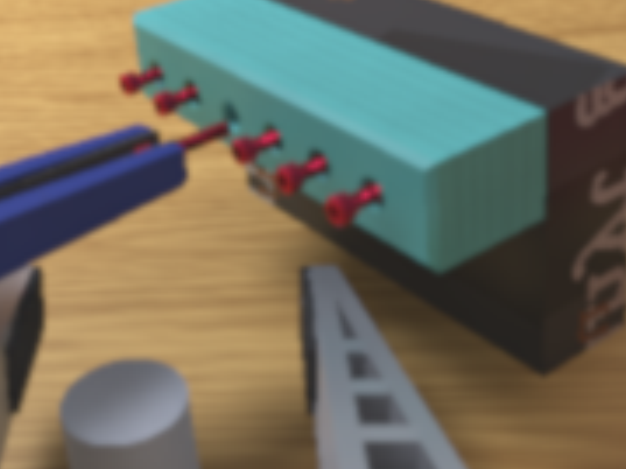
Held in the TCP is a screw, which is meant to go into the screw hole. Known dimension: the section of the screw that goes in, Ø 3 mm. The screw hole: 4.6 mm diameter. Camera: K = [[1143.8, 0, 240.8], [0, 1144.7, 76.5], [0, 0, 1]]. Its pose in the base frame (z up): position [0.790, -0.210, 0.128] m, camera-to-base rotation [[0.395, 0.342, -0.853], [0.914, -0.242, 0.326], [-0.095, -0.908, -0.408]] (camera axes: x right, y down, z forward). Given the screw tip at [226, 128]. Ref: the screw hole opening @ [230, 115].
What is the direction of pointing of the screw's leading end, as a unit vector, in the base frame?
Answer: [-0.20, 0.98, 0.00]

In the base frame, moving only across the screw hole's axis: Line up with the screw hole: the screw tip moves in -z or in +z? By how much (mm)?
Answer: 0.9 mm +z

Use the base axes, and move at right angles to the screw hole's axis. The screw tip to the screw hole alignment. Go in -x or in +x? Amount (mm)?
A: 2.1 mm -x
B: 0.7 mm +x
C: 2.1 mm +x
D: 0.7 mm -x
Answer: A

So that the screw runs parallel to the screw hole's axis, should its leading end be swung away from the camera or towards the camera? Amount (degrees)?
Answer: Unclear from this view: probably between 27° towards and 7° away. I'd look again from closer, or from another side.

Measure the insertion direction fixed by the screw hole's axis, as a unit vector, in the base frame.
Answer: [-0.20, 0.98, 0.00]
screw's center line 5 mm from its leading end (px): [203, 137]
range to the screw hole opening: 20.4 cm
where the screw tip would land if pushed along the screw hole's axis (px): [237, 124]
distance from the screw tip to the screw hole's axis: 2.3 mm
